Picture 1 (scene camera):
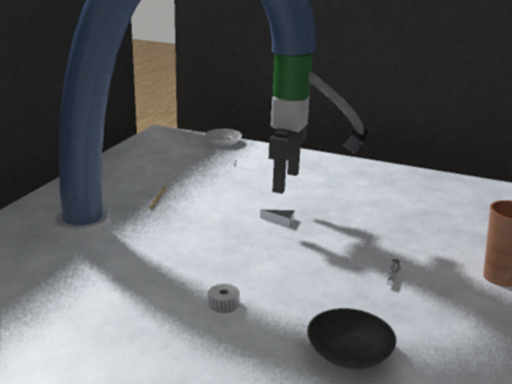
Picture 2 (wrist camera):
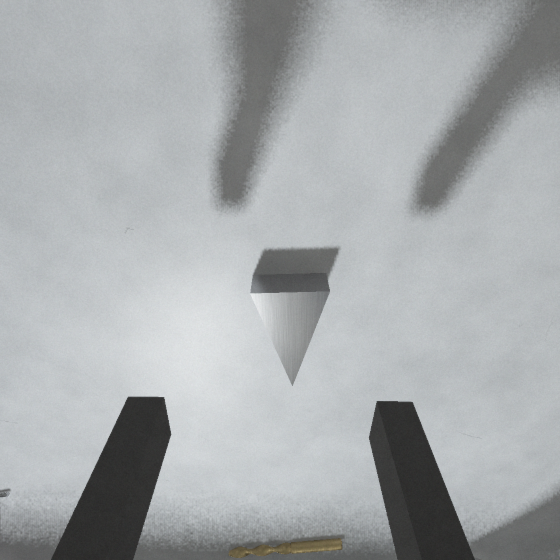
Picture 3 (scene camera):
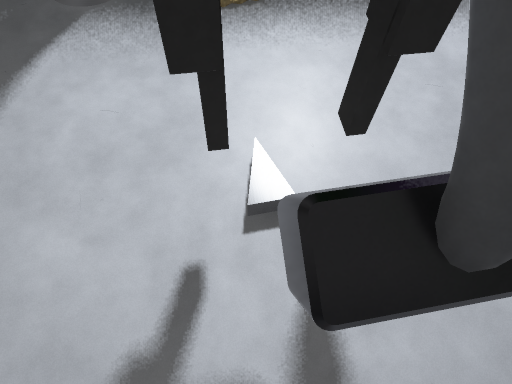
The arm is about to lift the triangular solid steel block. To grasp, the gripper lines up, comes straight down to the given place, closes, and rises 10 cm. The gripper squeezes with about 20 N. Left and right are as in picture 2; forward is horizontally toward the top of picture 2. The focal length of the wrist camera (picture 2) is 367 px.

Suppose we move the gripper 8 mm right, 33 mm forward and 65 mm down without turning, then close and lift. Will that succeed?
No.
